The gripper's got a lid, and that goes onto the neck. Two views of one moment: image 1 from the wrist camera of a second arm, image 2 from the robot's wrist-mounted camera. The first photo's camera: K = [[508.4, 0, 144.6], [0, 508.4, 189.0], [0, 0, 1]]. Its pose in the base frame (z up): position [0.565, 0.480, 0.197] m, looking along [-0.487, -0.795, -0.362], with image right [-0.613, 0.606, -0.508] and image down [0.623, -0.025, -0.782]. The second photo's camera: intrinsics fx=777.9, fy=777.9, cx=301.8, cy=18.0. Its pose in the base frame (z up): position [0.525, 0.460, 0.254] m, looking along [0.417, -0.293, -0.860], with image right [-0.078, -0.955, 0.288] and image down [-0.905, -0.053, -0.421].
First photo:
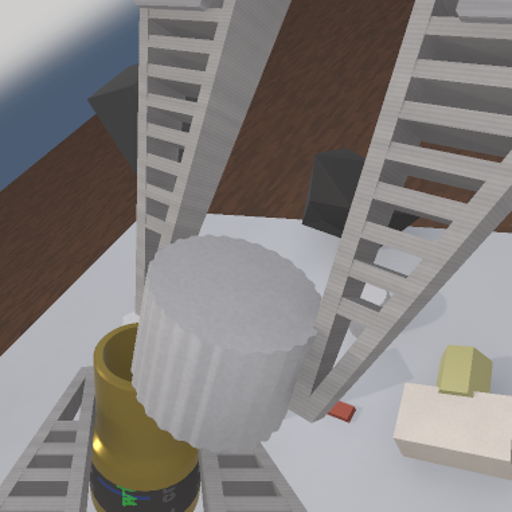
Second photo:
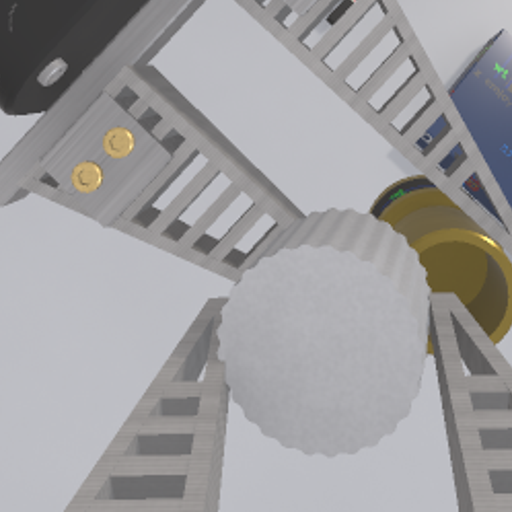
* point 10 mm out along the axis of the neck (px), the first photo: (145, 311)
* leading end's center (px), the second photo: (342, 295)
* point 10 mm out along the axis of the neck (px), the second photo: (465, 317)
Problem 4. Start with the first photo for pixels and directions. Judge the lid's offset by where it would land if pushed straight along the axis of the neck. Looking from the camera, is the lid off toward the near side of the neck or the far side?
Near side
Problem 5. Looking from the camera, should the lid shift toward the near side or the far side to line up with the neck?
Far side
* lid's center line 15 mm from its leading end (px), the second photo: (325, 333)
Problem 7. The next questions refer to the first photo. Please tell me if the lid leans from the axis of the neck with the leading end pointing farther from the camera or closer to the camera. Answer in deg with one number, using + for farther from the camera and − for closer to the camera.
7
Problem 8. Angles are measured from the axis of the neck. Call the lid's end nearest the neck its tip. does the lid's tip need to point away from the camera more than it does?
no
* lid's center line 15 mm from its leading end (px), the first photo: (226, 314)
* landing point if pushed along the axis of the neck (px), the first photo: (207, 408)
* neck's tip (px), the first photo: (145, 352)
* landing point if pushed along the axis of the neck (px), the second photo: (341, 282)
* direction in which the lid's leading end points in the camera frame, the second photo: [0.21, 0.01, 0.98]
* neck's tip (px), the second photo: (454, 294)
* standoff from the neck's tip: 7 mm
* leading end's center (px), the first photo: (208, 378)
